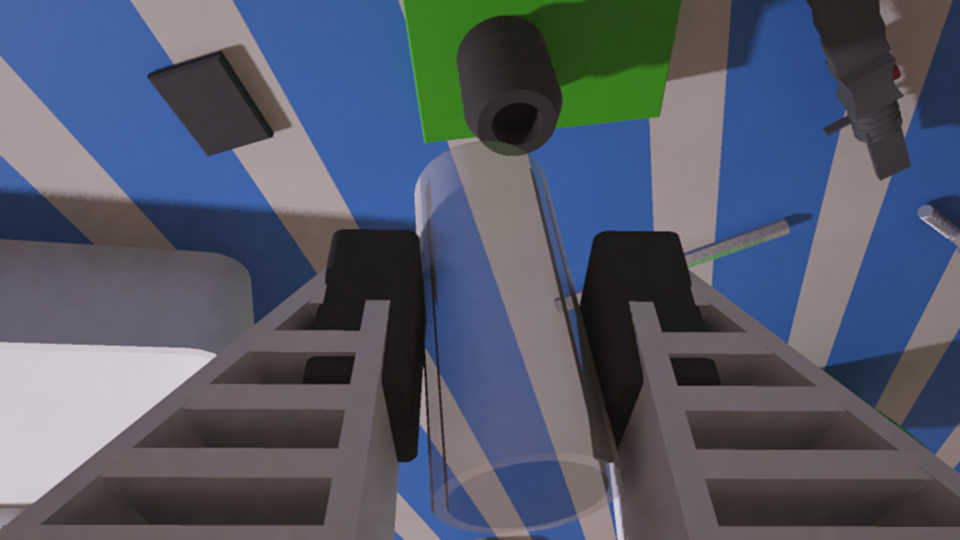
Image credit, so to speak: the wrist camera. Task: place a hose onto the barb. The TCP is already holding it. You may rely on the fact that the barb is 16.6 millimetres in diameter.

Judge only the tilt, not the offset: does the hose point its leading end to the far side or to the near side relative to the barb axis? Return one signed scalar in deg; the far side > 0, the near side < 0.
+1
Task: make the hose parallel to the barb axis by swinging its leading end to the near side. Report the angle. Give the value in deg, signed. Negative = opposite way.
+1
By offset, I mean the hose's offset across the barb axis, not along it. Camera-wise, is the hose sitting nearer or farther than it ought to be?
farther
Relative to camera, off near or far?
Far
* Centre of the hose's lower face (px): (481, 193)
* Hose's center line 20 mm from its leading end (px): (496, 295)
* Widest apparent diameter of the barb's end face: 81 px
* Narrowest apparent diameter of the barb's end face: 65 px
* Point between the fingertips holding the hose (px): (503, 279)
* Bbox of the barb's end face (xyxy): [477, 89, 556, 156]
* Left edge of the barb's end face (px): (477, 132)
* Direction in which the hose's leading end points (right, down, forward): [-0.10, -0.75, 0.66]
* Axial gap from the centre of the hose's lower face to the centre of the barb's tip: 12.2 mm
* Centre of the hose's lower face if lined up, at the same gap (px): (528, 173)
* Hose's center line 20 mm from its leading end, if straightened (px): (496, 296)
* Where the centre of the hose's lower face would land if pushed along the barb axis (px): (473, 143)
